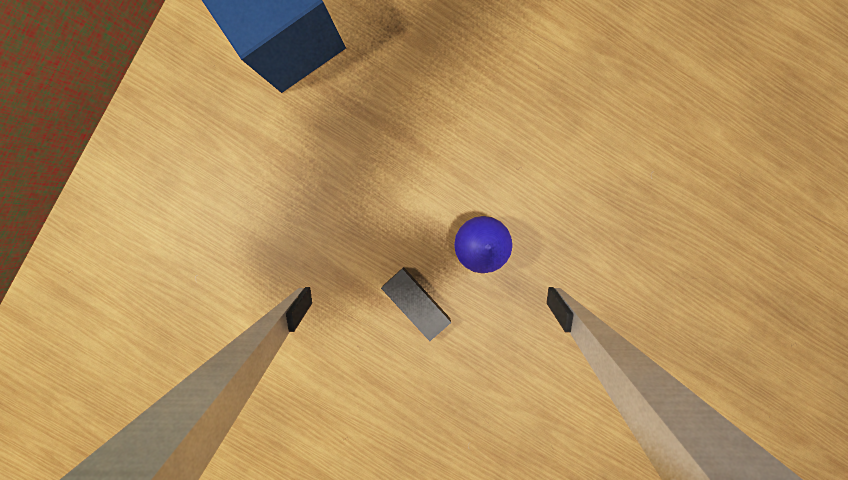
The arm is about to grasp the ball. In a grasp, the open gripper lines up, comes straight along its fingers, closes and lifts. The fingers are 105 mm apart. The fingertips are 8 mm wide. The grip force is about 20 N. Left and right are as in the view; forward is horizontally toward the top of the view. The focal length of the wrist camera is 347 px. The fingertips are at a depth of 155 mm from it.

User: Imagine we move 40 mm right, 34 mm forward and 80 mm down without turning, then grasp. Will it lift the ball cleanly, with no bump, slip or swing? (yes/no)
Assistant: no
